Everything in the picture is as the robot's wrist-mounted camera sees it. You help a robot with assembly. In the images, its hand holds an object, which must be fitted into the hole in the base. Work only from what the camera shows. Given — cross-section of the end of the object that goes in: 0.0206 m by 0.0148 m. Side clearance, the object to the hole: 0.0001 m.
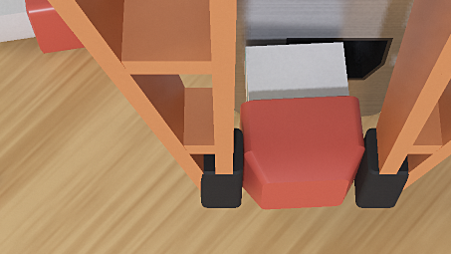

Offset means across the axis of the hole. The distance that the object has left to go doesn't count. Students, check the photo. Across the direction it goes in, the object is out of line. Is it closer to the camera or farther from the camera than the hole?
Closer
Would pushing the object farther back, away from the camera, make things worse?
No
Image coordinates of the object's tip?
(291, 62)
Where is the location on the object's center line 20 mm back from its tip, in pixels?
(298, 145)
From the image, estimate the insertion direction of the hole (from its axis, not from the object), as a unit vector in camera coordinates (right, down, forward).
[0.00, -0.94, 0.34]
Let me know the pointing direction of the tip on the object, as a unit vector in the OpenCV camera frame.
[-0.05, -0.94, 0.34]
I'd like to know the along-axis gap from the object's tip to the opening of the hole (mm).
2.3
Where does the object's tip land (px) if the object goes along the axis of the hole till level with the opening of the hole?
(291, 54)
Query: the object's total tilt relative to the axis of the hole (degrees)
3
